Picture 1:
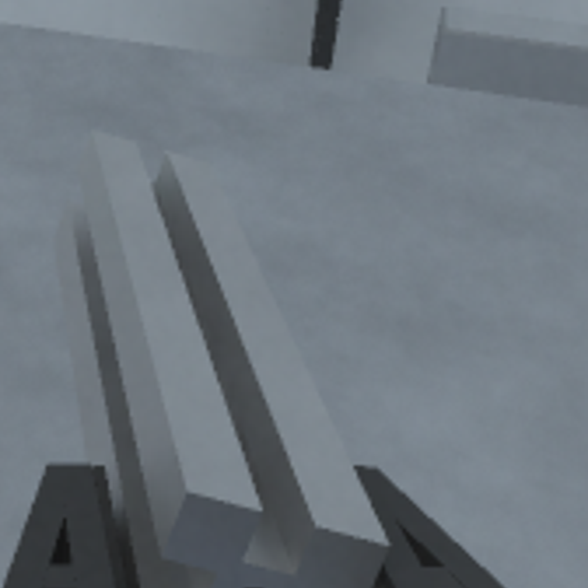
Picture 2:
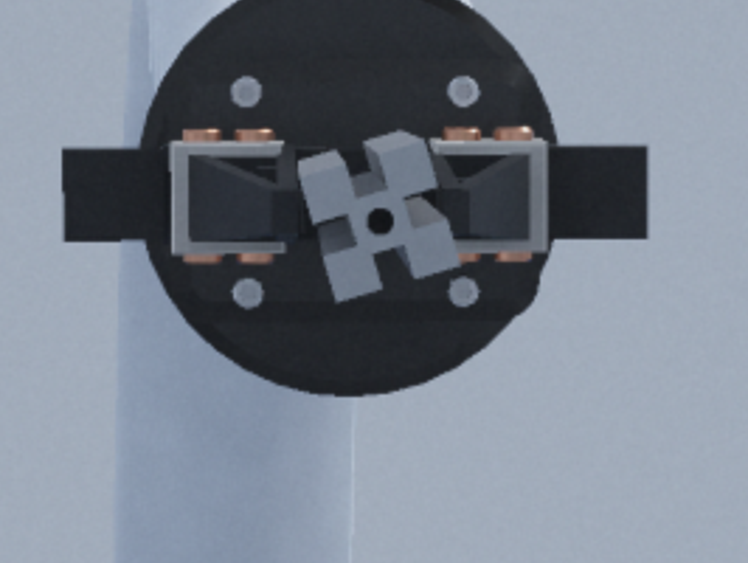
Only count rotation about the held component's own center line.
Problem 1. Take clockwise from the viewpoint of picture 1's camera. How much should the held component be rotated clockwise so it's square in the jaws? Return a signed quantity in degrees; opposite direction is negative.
-16
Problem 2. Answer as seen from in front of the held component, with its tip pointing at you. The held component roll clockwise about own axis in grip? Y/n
no
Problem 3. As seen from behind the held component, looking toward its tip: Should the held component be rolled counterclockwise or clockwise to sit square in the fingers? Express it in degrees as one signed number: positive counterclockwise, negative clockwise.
16
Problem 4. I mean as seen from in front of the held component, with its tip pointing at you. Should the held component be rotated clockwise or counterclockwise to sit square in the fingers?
clockwise
